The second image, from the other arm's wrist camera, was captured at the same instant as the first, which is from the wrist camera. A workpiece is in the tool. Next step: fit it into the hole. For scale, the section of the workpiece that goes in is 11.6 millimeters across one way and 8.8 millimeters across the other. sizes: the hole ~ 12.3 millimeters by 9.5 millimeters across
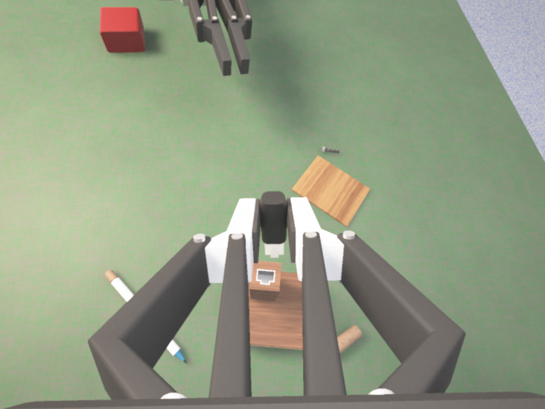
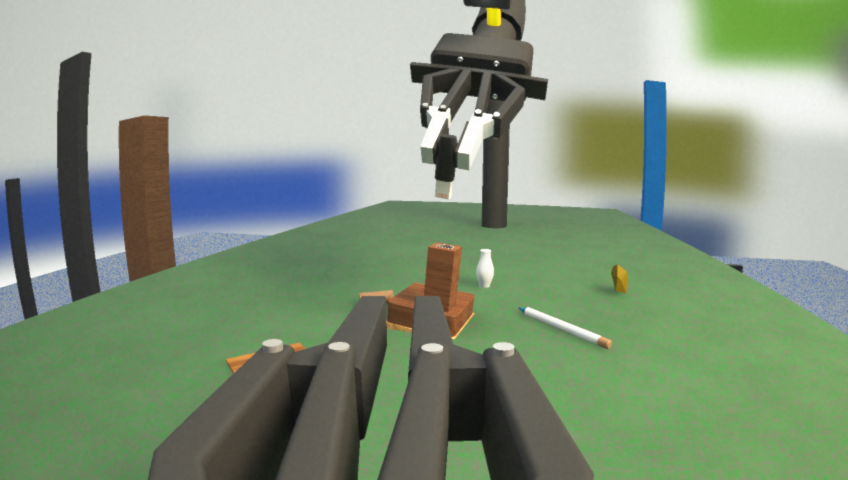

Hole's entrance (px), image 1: (265, 275)
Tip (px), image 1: (274, 250)
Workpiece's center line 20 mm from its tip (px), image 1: (273, 231)
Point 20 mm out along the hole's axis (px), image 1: (266, 269)
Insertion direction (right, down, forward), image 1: [-0.05, 0.43, 0.90]
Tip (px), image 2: (442, 197)
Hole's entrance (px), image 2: (445, 246)
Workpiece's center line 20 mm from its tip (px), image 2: (445, 172)
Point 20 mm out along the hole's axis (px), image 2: (447, 222)
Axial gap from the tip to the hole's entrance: 41 mm
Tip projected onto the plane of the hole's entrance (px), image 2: (438, 247)
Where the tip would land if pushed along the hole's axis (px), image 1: (271, 265)

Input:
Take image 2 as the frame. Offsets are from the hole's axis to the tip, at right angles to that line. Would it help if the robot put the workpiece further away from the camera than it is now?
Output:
Yes

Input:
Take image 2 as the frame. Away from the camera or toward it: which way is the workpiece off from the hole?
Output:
toward

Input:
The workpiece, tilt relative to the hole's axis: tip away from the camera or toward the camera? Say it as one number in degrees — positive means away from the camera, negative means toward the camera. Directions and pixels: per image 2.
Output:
16

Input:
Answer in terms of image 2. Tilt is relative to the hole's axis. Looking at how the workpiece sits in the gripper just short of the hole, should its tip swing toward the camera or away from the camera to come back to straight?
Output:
Its tip should swing 16° toward the camera.

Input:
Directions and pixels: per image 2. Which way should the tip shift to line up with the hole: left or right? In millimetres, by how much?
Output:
6 mm right

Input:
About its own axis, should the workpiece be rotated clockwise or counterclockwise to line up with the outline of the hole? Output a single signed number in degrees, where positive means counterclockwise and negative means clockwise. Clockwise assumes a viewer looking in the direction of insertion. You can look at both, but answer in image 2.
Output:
-5
